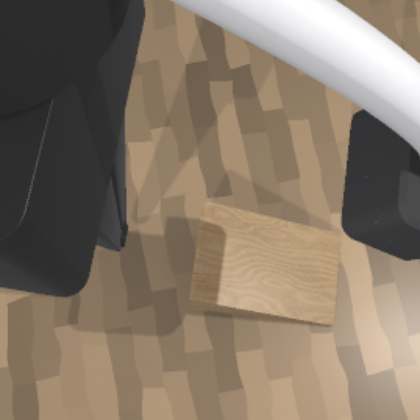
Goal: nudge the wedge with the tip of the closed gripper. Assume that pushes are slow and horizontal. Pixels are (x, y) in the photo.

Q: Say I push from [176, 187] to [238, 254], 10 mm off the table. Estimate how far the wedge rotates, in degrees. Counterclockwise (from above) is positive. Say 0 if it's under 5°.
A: 0
